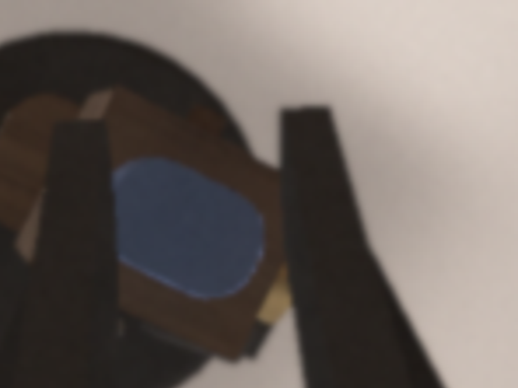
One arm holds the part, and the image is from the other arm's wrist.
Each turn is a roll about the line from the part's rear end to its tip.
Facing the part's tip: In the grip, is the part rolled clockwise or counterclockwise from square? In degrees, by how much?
4 degrees counterclockwise
